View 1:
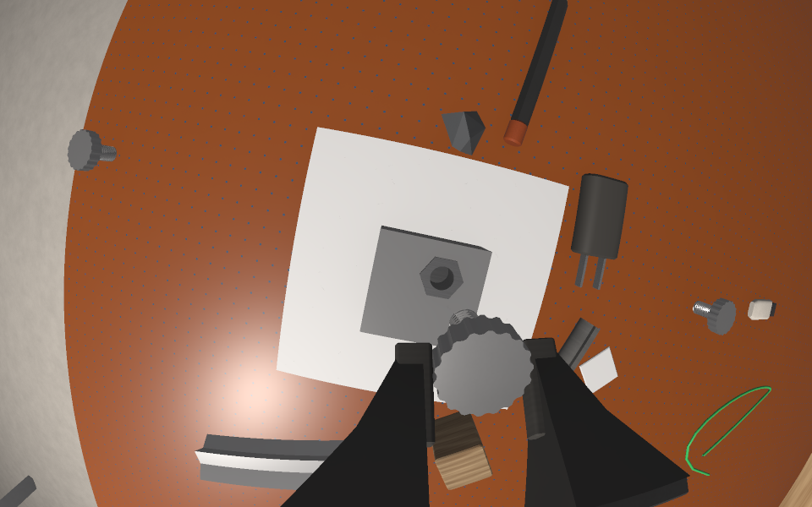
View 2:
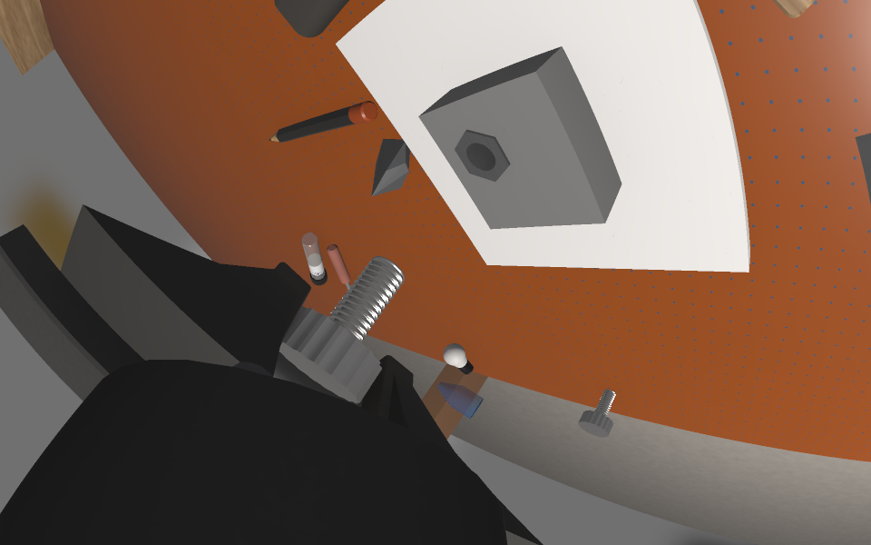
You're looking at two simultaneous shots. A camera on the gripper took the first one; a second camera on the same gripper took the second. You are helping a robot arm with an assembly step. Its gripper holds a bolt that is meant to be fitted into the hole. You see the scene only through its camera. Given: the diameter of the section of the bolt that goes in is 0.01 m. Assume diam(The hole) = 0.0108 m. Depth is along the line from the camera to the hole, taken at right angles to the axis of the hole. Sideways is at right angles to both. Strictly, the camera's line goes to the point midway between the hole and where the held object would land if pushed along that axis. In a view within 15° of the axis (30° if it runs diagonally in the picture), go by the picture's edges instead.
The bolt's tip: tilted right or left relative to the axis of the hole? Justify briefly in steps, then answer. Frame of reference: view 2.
Tip at (388, 269)
30 mm back along its center line: (317, 367)
If it were straight, that would be at (310, 363)
The difference has a component of 7.8 px right
At about 4.51 px/mm, that's 7.8 / 4.51 = 1.7 mm
Its tail end leans asin(1.7 / 30) = 3° that way, so its tip points left
=> Left
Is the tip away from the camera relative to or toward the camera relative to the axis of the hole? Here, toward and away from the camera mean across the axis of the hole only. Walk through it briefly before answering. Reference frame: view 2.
View 2: tip at (388, 269), hole at (480, 157)
View 1: tip at (464, 323), hole at (441, 278)
Let g be the gap along the axis, d the offset away from view 2's camera, and s the offset to the right in view 2
s ≈ 1.0 mm
In view 2 it looks 35.1 mm out along the axis: 0.73 g + 0.68 d = 35.1
In view 1 it looks 15.4 mm out along the axis: 0.25 g - 0.9 d - 0.34 s = 15.4
Solving: g = 51.1 mm, d = -3.3 mm
=> Toward
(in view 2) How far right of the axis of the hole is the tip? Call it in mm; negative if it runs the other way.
1.0
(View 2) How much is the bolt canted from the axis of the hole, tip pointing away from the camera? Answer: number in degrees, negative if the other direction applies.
5
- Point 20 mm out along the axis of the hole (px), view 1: (449, 288)
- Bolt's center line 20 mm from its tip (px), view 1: (476, 353)
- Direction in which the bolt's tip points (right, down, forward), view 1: [0.00, -0.21, 0.98]
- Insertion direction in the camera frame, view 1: [-0.04, -0.12, 0.99]
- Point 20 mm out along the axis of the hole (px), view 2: (447, 194)
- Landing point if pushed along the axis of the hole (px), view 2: (487, 153)
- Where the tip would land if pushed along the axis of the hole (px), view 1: (441, 286)
